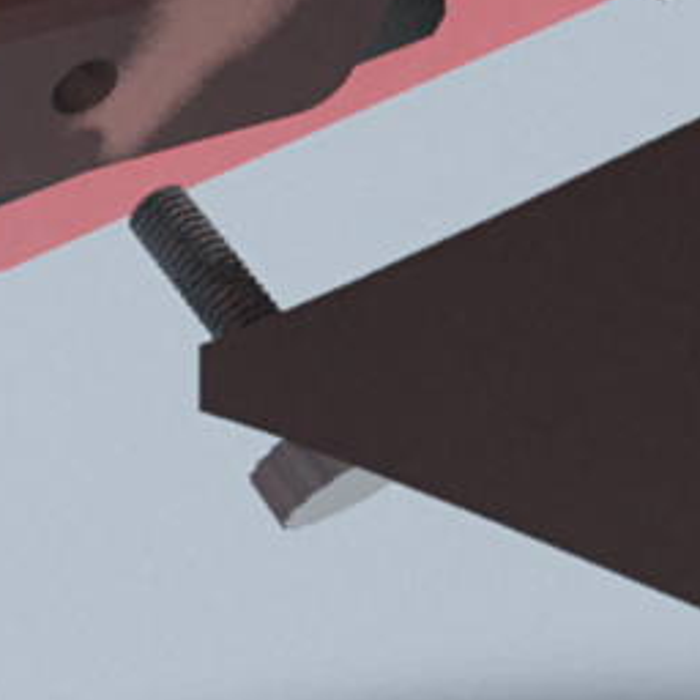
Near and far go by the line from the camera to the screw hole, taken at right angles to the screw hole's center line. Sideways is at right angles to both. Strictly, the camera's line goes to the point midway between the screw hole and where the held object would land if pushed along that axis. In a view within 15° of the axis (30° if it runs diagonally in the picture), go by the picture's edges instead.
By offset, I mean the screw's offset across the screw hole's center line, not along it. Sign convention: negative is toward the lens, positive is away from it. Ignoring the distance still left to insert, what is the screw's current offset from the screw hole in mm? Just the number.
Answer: 6

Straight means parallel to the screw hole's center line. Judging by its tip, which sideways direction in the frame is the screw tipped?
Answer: Left
